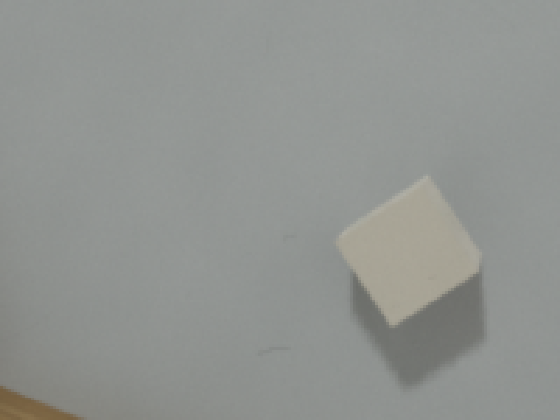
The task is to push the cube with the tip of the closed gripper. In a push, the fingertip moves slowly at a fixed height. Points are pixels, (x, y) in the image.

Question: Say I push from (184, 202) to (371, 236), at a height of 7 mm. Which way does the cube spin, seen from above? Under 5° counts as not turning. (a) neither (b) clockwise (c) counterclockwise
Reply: a
